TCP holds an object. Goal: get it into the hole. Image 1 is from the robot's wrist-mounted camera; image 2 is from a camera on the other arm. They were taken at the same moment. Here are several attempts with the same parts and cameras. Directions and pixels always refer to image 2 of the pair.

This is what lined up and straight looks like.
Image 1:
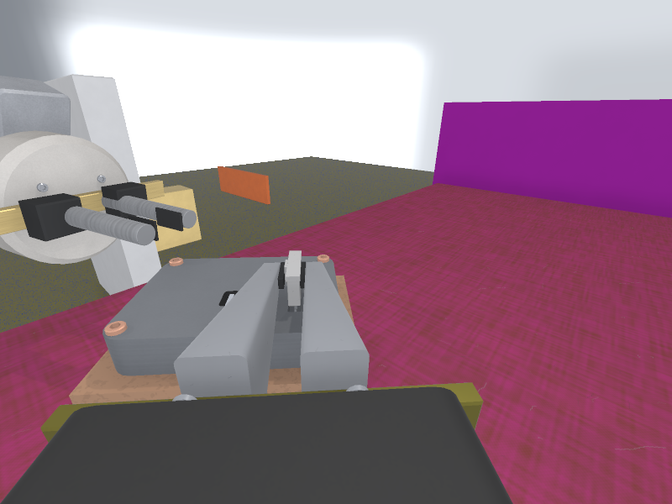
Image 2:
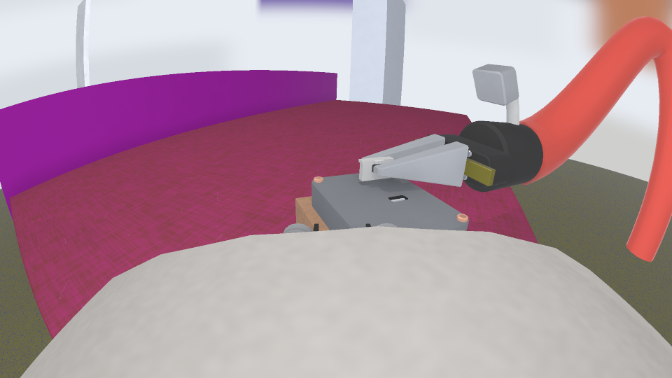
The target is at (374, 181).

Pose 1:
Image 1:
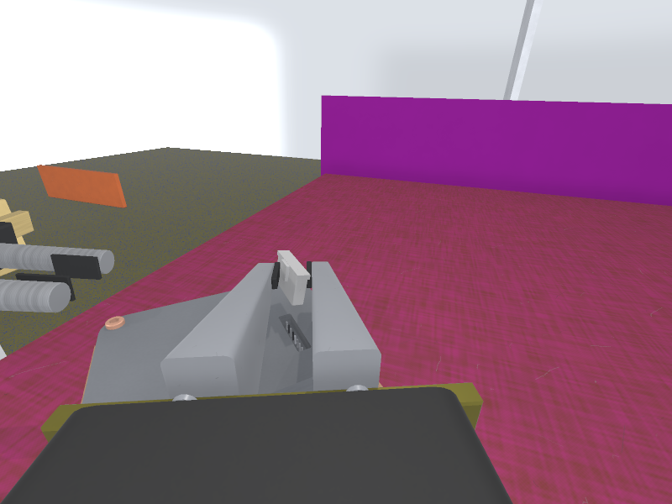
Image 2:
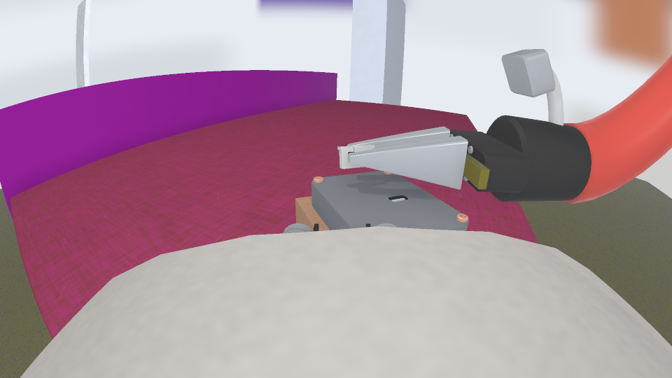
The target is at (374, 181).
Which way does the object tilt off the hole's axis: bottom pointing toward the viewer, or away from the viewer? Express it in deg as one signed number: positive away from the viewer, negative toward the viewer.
-10
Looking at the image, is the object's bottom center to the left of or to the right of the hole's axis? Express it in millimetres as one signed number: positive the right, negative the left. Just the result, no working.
-12.8
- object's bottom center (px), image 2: (357, 167)

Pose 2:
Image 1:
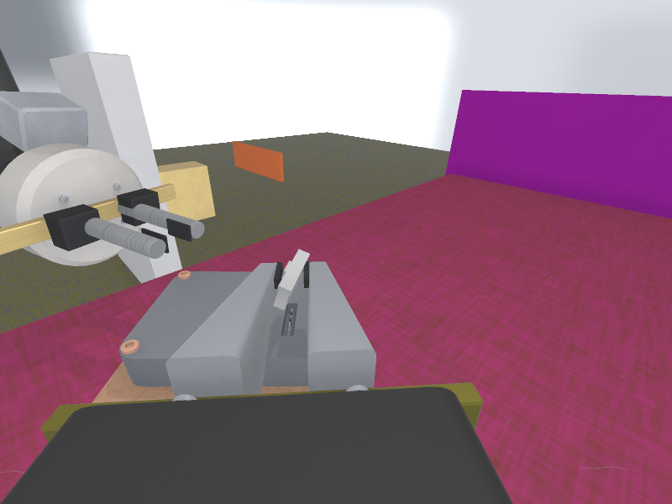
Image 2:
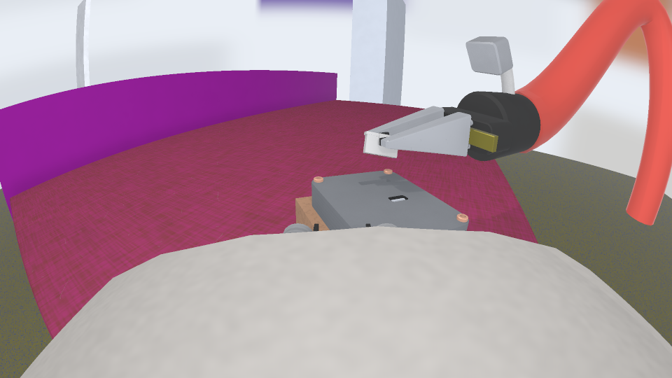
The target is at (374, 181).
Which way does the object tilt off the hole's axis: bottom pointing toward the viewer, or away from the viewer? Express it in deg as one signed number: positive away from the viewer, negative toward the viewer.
-21
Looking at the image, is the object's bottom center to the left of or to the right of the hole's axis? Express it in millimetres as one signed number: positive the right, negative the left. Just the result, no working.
2.0
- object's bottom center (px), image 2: (380, 155)

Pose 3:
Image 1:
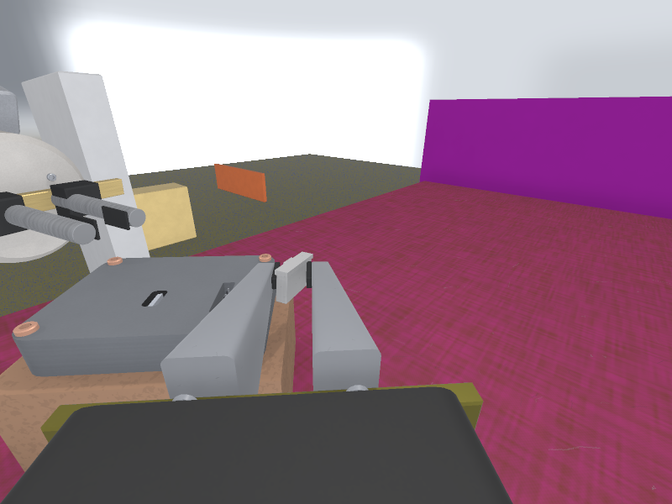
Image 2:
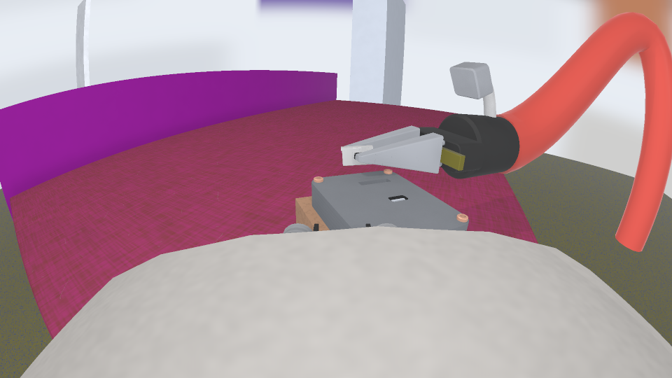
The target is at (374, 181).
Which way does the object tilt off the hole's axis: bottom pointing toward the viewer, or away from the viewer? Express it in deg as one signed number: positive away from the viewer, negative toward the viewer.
-2
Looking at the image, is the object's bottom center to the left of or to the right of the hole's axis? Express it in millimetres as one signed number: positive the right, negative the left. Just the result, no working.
-13.6
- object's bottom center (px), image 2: (357, 164)

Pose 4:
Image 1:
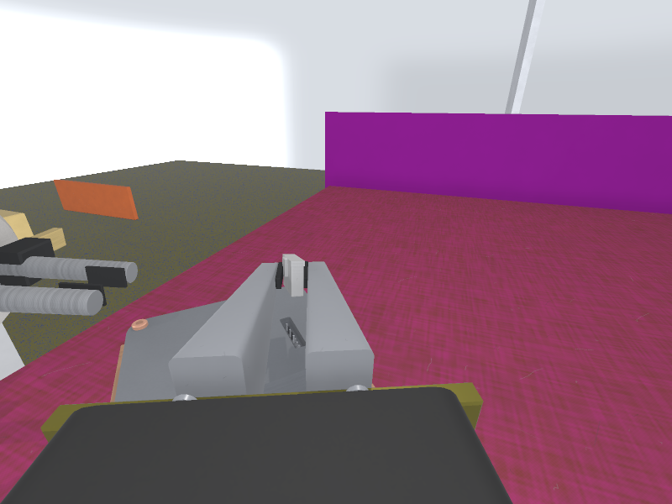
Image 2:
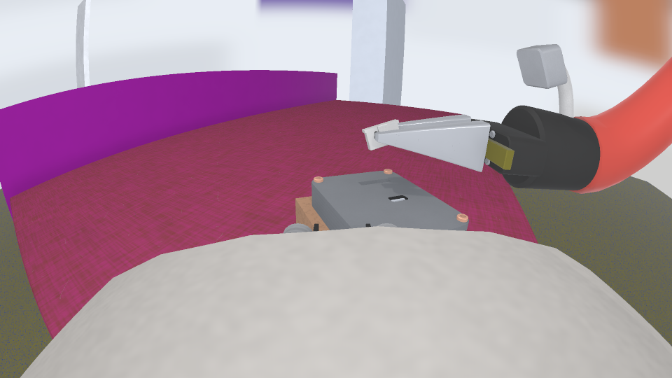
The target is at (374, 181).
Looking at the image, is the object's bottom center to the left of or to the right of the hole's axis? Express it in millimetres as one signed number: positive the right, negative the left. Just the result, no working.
4.8
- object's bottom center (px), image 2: (385, 144)

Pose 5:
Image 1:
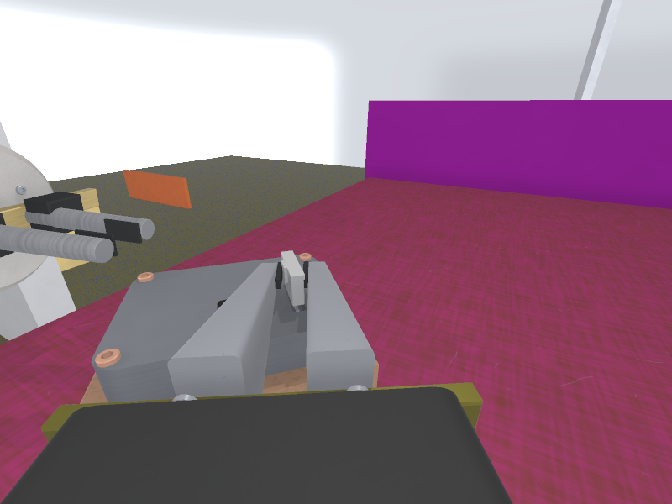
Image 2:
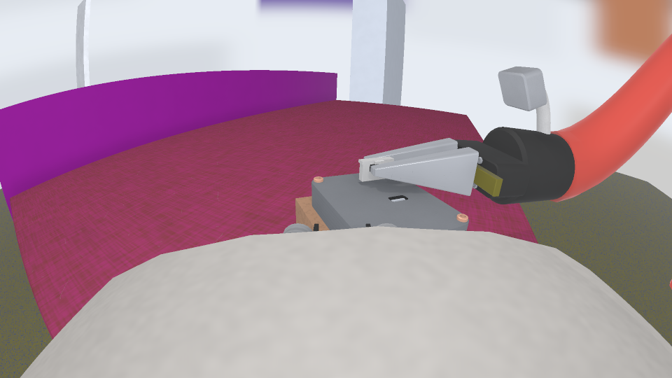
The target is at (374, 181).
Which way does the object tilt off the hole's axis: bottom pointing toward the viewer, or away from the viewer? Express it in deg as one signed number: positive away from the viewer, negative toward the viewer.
0
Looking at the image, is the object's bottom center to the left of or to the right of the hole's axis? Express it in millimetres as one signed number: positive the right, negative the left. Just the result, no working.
0.0
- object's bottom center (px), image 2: (375, 178)
